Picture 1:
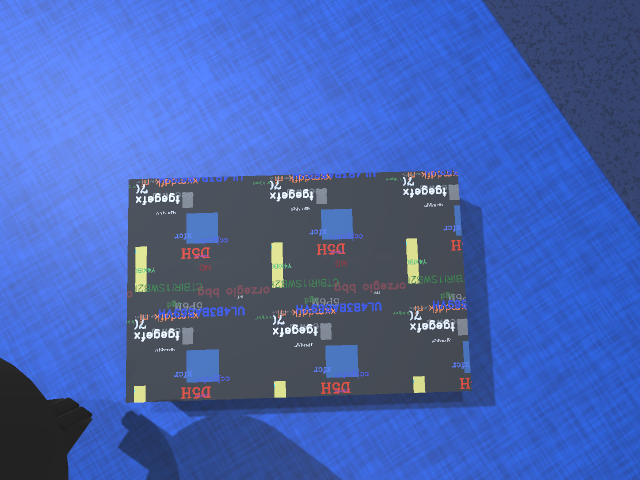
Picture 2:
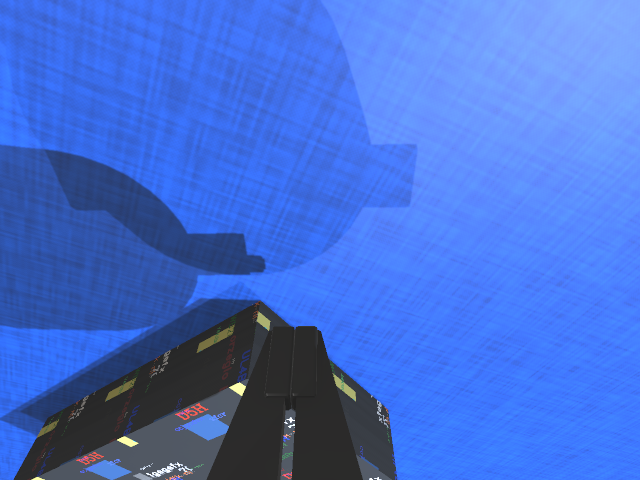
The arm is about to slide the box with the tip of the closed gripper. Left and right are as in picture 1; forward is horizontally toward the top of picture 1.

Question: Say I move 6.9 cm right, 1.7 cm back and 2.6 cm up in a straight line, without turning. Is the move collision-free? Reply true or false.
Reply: true
